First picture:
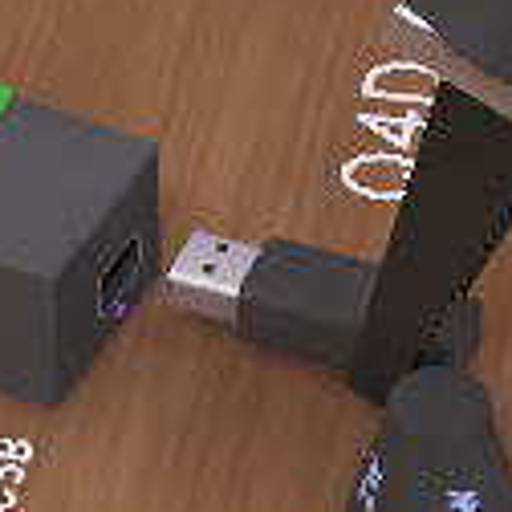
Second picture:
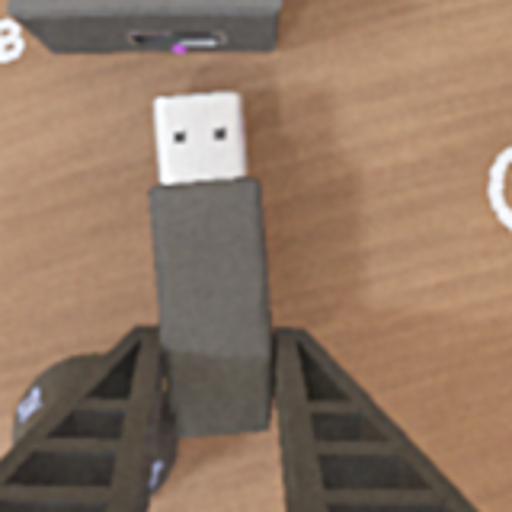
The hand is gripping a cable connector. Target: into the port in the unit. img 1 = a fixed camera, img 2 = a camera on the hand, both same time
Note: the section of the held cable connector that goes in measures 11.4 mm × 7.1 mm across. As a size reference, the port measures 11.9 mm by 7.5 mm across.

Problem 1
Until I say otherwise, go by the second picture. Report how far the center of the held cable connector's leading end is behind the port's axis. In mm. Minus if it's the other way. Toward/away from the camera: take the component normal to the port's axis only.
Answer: -2.9
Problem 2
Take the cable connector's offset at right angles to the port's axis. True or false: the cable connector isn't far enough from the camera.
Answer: True
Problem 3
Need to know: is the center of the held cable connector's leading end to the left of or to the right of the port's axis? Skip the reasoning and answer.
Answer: Right
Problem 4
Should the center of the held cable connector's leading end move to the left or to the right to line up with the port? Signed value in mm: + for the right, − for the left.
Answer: -2.8
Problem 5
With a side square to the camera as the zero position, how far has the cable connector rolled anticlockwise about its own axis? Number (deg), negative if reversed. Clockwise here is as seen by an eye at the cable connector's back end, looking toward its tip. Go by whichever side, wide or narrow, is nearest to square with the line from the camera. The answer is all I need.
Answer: 1
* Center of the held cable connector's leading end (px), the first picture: (181, 267)
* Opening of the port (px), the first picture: (118, 275)
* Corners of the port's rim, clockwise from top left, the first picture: (137, 231), (138, 270), (99, 320), (98, 281)
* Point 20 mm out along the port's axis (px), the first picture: (242, 318)
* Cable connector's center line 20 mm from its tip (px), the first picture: (311, 303)
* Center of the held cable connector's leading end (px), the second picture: (197, 98)
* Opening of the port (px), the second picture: (176, 38)
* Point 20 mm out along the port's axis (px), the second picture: (174, 186)
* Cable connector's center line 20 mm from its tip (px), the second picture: (209, 250)
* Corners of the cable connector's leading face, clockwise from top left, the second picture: (151, 98), (242, 90), (240, 98), (155, 105)
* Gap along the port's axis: 8.6 mm
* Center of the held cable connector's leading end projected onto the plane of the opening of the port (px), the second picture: (198, 34)
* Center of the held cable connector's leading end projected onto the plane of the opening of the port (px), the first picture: (128, 249)
